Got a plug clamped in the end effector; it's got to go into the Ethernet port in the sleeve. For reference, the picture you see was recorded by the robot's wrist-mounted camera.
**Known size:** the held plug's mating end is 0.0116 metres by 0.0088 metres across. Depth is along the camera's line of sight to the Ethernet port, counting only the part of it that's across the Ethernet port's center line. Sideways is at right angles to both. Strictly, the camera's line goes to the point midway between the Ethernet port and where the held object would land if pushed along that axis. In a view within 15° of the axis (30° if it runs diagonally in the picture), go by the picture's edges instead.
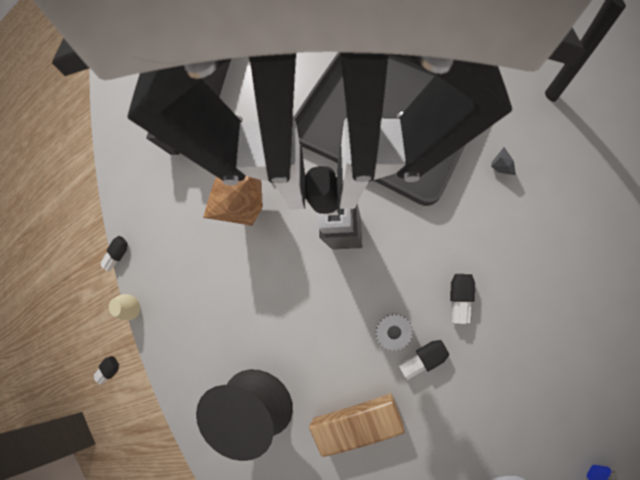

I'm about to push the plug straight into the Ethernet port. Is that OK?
Yes. It's lined up and straight, so push it straight in.
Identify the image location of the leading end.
(330, 203)
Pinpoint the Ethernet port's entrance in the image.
(333, 210)
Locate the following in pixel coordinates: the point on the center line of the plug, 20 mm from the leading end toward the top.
(323, 191)
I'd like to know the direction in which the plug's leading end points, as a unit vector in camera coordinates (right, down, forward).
[0.18, 0.17, 0.97]
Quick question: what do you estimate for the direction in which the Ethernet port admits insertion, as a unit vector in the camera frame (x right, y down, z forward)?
[0.18, 0.17, 0.97]
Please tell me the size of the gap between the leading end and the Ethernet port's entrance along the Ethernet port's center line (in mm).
13.9
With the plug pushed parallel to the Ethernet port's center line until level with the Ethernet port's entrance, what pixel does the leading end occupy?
(334, 210)
